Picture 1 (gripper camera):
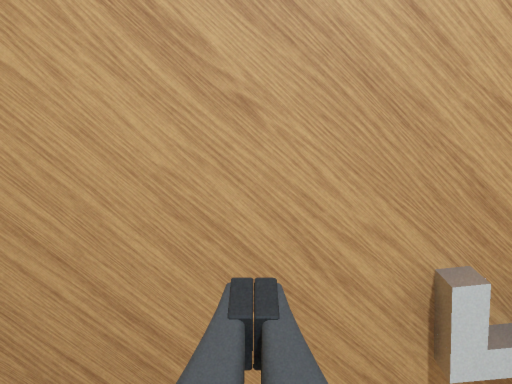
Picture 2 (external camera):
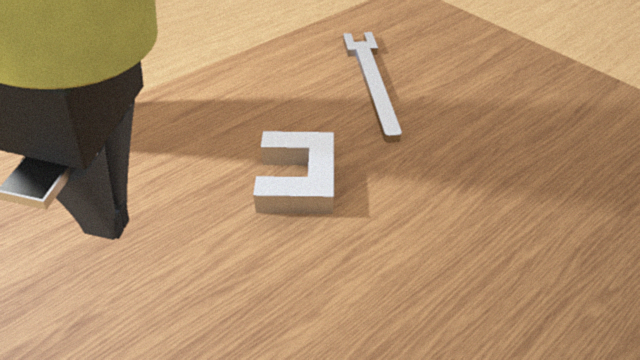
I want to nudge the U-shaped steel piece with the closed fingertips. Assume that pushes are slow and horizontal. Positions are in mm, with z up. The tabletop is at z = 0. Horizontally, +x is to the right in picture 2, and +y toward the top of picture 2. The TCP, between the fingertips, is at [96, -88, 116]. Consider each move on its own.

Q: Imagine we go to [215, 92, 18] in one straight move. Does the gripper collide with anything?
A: Yes

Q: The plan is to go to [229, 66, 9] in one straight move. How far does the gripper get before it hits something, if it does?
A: About 196 mm

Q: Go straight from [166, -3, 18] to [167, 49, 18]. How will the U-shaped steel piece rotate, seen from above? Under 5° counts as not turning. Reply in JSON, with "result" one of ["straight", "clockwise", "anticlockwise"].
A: {"result": "clockwise"}

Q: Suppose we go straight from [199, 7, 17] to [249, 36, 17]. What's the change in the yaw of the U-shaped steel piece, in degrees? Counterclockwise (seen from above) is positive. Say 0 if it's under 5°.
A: 23

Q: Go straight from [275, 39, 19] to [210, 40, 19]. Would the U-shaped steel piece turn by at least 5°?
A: Yes

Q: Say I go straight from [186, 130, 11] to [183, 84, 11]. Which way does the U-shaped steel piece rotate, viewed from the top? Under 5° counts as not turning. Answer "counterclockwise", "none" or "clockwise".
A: counterclockwise

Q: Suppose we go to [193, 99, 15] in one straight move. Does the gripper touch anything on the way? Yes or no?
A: Yes

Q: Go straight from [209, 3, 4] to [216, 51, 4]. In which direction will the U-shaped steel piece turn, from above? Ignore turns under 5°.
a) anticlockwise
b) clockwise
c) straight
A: a

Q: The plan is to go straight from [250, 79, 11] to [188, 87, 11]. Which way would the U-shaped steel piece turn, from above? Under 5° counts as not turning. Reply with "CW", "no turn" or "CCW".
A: CCW

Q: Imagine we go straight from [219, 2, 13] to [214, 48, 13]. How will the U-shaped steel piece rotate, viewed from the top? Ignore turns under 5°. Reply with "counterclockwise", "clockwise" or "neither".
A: counterclockwise

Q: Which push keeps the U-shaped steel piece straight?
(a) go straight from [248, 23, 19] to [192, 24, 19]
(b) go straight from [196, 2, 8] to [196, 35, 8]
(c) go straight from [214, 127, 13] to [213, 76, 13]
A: (b)
